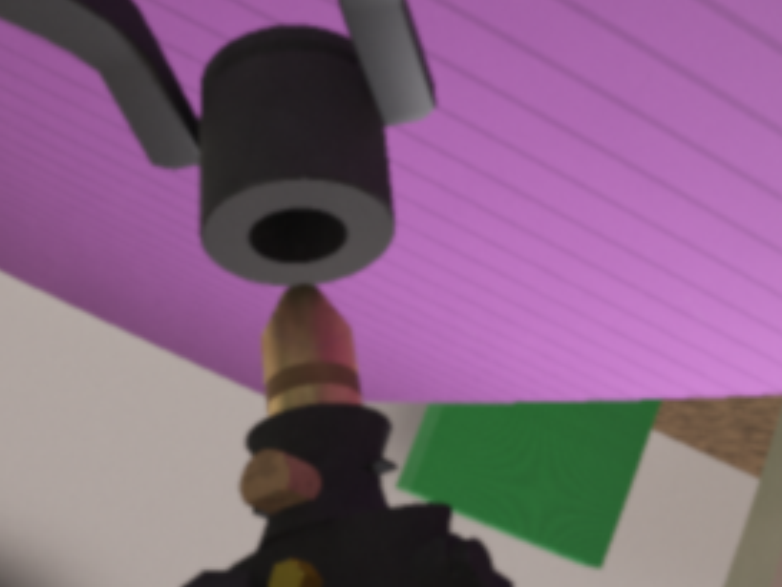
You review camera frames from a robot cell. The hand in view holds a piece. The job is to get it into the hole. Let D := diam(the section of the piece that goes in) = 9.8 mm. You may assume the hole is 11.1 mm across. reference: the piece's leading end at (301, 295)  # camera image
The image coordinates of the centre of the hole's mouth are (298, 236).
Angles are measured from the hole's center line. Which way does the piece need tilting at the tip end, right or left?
Right

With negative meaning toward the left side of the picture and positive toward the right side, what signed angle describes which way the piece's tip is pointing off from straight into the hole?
-3°
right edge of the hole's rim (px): (347, 234)
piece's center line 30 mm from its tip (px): (333, 557)
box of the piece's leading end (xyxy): [280, 283, 321, 306]
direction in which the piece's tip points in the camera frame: [-0.12, -0.78, 0.61]
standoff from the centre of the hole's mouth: 7.8 mm
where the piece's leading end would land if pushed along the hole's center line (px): (298, 235)
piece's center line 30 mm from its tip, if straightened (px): (316, 560)
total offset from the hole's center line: 0.2 mm
